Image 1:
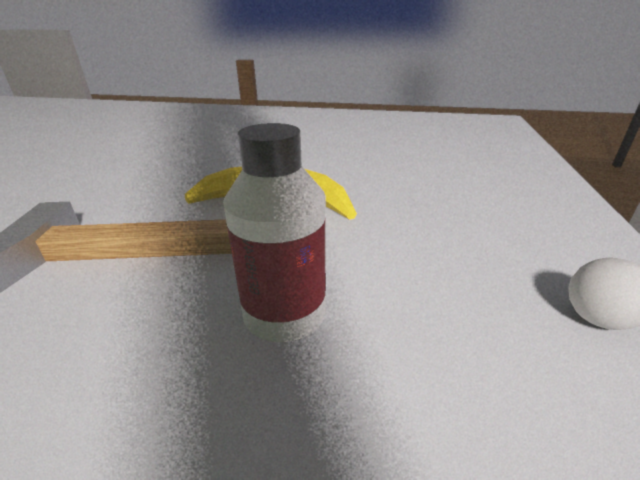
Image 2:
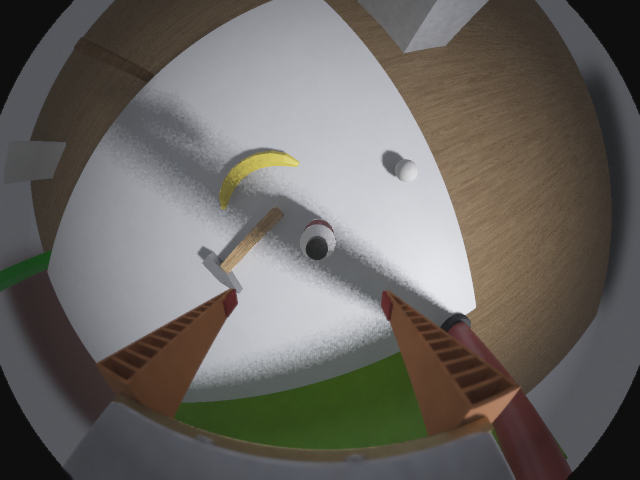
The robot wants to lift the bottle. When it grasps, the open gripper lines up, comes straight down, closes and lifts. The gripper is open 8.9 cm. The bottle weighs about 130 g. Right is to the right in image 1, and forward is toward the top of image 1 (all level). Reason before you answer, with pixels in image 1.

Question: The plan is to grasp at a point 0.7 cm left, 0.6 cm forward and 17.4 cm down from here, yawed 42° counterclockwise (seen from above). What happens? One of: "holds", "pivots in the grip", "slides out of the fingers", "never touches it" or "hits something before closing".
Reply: Open fingertips: (189, 181) and (359, 176)
Their height above the table: 8.0 cm
Way in: clear.
The fingers overlap it by 2.9 cm from their tips.
They meet a corner or a slope.
That's too steep for friction to hold.
Answer: slides out of the fingers
